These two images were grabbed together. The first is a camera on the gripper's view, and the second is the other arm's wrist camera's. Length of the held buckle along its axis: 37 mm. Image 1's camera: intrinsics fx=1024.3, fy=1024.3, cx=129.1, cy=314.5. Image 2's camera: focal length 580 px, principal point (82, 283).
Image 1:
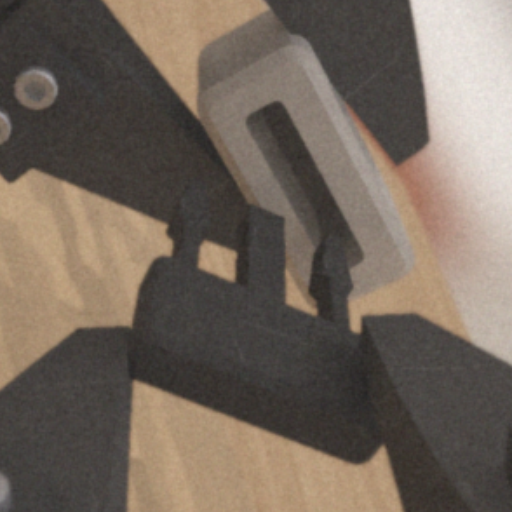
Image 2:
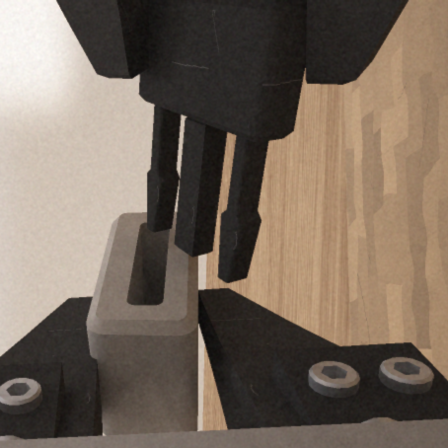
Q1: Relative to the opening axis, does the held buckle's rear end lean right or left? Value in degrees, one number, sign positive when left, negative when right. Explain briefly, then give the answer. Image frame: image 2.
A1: Tip at (192, 250)
30 mm back along its center line: (213, 53)
If it were straight, that would be at (191, 57)
The difference has a component of 22.8 px right
At about 7.55 px/mm, that's 22.8 / 7.55 = 3.0 mm
Its rear end leans asin(3.0 / 30) = 6° that way, so its tip points left
=> -6

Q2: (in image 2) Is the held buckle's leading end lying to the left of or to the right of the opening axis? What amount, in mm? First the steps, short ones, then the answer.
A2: Tip at (192, 250), opening at (150, 259)
Gap along the axis ≈ 1.5 mm
Pushed straight in, it lands at (192, 258)
Its miss has a component of 42.5 px right
Scale that way ≈ 6.14 px/mm
Offset = 42.5 / 6.14 = 6.9 mm
=> 6.9 mm right

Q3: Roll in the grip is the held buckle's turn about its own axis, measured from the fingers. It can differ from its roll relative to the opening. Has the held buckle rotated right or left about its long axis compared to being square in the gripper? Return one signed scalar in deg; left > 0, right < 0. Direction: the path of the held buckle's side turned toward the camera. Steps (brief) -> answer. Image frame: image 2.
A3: Across its tip, its midline runs from (182, 252) to (203, 248)
Square in the fingers, that would run from (187, 254) to (198, 246)
So it's rolled about 27° left
=> 27

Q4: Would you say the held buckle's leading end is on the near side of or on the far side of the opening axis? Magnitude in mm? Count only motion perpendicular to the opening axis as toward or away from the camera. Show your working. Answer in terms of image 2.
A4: Image 2: tip at (192, 250), opening at (150, 259)
Image 1: tip at (260, 220), opening at (306, 191)
Let g be the gap along the axis, d the offset away from image 2's camera, and s the offset to the right in image 2
s ≈ 6.9 mm
In image 2 it looks 1.0 mm out along the axis: 0.86 g + 0.52 d - 0.02 s = 1.0
In image 1 it looks 2.3 mm out along the axis: 0.4 g + 0.87 d + 0.28 s = 2.3
Solving: g = 1.5 mm, d = -0.3 mm
=> 0.3 mm to the near side

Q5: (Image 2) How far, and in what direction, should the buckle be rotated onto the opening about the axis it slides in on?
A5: 36 degrees clockwise

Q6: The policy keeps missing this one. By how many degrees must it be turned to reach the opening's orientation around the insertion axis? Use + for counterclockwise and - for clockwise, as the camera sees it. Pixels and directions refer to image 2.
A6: -36°

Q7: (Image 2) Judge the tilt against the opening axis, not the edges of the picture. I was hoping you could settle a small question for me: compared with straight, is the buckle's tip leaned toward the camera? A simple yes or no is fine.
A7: Yes

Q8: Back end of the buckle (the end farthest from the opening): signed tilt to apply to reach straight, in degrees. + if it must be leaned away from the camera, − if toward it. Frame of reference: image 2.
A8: -4°
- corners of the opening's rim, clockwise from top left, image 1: (241, 118), (280, 97), (367, 260), (331, 277)
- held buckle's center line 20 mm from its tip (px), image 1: (259, 308)
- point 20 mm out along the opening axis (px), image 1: (321, 259)
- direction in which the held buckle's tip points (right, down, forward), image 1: [0.11, -0.59, 0.80]
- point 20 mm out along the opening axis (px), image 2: (144, 142)
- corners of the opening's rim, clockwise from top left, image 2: (140, 222), (170, 221), (163, 305), (125, 305)
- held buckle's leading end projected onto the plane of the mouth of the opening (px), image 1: (260, 215)

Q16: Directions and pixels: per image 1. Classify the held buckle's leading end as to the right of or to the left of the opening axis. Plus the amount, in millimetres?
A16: 6.6 mm left

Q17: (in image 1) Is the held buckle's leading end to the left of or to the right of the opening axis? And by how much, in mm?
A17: 6.6 mm left
